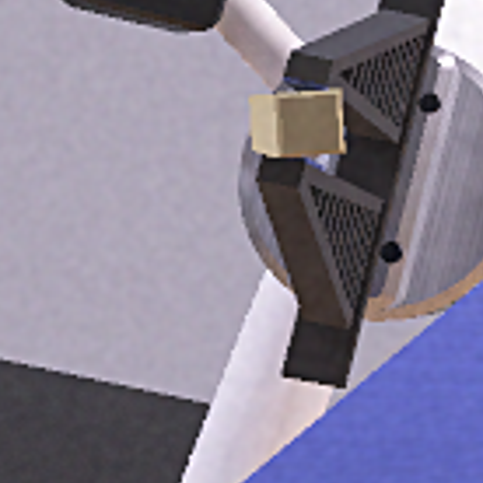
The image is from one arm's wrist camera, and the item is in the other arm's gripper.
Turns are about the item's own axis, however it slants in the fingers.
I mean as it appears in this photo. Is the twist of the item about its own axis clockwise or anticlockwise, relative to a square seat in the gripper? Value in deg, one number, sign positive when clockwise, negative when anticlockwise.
-18.0
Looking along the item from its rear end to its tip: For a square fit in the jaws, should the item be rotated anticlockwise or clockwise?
anticlockwise
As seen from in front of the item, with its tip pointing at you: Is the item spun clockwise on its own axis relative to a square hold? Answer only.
no
